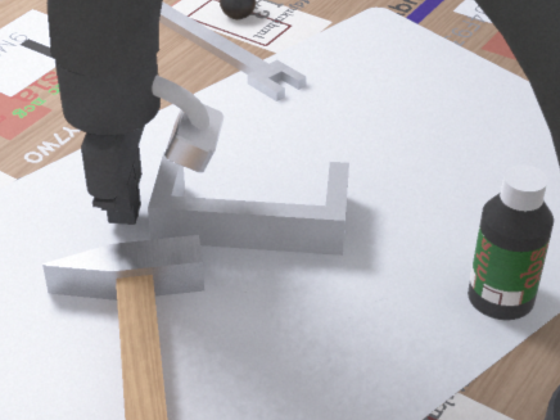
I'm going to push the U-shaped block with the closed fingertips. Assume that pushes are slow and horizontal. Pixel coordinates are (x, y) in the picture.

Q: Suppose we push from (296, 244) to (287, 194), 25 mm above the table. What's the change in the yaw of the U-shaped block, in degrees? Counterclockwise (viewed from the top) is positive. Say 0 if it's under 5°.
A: 29

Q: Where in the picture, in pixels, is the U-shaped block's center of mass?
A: (249, 212)

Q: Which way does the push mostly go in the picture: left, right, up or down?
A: up
